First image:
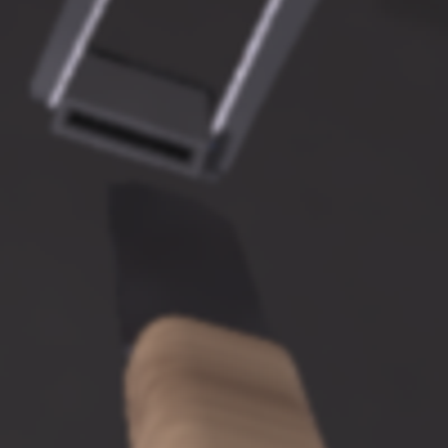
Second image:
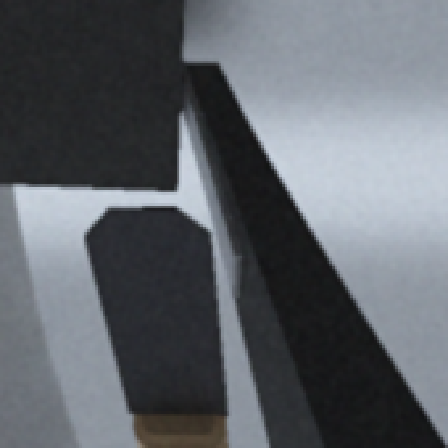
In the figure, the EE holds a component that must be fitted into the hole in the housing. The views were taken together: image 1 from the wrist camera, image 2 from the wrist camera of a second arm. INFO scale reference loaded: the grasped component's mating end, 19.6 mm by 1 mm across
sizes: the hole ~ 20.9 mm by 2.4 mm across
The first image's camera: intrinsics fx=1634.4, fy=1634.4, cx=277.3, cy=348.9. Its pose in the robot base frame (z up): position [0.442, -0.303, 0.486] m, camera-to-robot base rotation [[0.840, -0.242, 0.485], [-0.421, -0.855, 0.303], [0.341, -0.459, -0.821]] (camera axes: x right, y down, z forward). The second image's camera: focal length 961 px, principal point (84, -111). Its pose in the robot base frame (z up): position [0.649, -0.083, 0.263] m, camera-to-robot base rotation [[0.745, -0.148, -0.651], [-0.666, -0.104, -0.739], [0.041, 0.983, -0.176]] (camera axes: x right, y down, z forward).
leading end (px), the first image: (166, 192)
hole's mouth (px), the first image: (129, 137)
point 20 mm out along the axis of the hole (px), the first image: (124, 164)
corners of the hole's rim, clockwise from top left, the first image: (69, 110), (194, 150), (189, 164), (65, 124)
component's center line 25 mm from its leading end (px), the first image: (177, 241)
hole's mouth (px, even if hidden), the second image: (85, 169)
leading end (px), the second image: (142, 207)
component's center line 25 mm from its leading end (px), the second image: (156, 290)
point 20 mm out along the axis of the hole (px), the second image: (91, 247)
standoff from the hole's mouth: 14 mm
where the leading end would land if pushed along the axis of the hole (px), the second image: (142, 149)
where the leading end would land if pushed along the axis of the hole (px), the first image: (168, 171)
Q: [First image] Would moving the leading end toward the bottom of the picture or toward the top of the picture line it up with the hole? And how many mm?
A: 6 mm up
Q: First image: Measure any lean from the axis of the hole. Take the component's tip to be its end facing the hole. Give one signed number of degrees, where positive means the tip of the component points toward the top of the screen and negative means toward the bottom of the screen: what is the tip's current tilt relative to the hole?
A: 3
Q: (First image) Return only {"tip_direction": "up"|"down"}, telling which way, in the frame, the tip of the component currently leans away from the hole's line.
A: {"tip_direction": "up"}
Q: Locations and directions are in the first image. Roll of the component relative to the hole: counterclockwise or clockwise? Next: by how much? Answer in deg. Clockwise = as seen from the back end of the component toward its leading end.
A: 0 degrees
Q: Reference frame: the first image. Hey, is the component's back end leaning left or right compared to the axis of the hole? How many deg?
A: 5 degrees right
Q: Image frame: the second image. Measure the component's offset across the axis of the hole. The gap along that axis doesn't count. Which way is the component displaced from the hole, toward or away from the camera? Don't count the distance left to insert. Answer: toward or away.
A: away
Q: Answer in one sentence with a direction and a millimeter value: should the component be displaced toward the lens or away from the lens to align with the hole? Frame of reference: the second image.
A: It should be displaced 3 mm toward the lens.
